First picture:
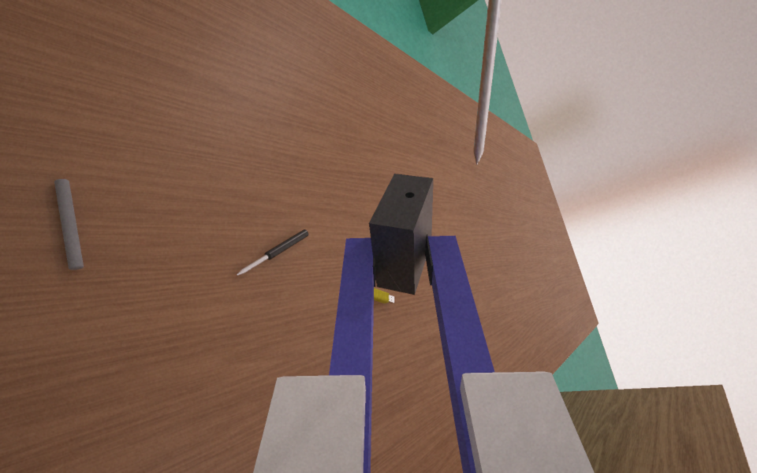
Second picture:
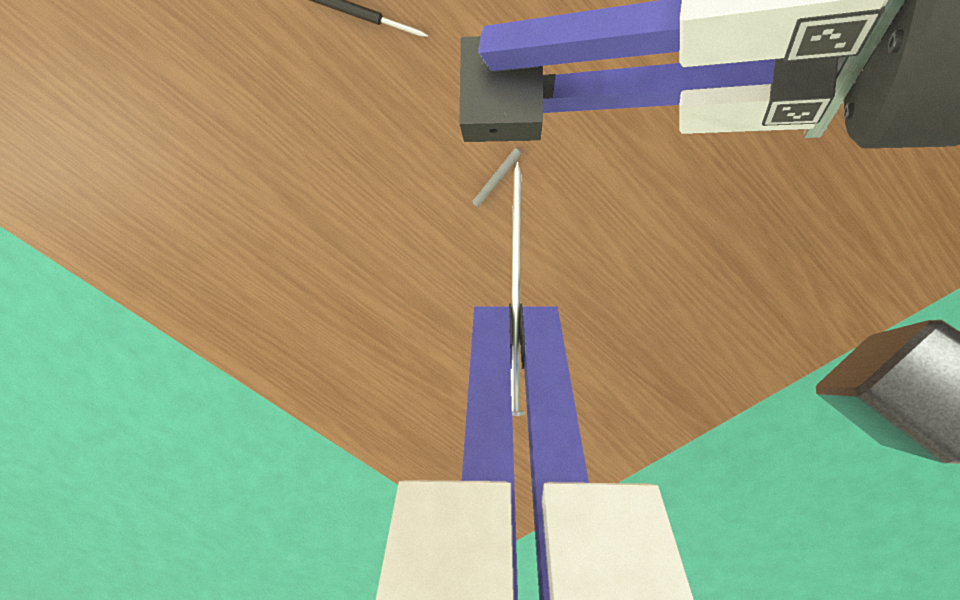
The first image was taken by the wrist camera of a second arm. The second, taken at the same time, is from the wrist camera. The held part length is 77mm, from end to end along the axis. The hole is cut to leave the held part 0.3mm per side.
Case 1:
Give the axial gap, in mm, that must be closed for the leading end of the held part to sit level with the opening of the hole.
20.6 mm
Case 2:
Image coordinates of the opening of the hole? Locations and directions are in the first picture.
(409, 195)
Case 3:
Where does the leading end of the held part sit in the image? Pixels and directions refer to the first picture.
(476, 163)
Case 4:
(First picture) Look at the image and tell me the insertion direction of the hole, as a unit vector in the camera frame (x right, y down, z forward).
[0.08, 0.73, 0.68]
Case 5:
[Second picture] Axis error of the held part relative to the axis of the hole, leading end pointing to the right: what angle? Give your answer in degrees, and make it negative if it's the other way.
0.4
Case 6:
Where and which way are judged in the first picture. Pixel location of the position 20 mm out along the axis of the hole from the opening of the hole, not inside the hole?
(408, 143)
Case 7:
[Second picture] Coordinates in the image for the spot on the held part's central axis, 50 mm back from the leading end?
(515, 323)
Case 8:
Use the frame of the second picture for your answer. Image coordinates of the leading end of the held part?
(517, 162)
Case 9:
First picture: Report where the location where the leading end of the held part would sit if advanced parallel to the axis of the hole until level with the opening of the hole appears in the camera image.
(470, 220)
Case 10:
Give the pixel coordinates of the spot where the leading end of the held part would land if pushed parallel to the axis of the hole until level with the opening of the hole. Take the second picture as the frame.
(517, 98)
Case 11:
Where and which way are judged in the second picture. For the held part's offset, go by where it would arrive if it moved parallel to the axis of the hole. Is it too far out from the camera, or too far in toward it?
Too far in toward the camera, 22.1 mm.
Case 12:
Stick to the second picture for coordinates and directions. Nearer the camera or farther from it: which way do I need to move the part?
Farther from it.
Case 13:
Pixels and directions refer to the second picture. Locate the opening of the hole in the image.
(493, 130)
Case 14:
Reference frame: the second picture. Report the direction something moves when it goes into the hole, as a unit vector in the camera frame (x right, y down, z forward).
[0.01, -1.00, 0.09]
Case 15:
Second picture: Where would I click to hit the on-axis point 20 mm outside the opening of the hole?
(493, 184)
